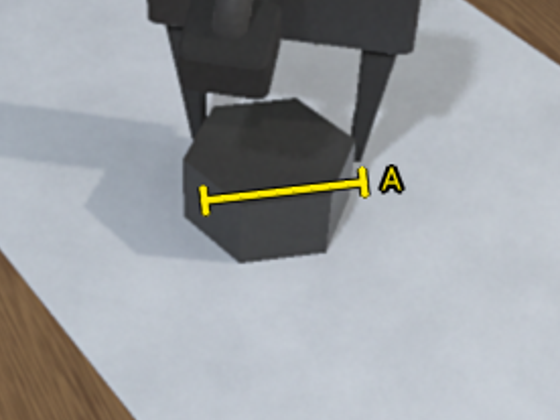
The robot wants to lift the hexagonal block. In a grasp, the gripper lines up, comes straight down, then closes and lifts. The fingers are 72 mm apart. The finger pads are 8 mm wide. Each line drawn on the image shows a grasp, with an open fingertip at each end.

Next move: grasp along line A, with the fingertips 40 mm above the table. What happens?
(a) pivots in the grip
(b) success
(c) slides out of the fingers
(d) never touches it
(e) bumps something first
d
